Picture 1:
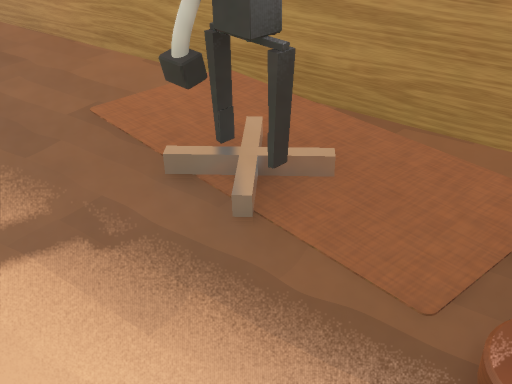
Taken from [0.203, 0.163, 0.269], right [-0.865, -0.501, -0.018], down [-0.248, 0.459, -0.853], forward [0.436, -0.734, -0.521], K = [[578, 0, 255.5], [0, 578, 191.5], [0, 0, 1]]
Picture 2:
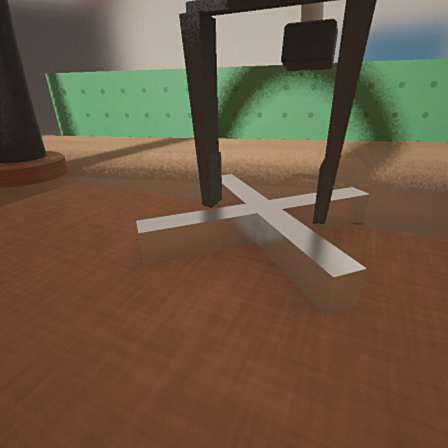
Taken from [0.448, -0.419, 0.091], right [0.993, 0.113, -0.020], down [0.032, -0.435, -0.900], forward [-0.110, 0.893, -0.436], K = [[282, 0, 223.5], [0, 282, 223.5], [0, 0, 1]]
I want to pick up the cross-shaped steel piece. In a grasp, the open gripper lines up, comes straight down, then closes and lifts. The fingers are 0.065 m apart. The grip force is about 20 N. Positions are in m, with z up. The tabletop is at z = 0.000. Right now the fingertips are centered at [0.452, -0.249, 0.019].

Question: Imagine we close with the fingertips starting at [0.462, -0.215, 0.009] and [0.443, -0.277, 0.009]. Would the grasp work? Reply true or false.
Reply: true
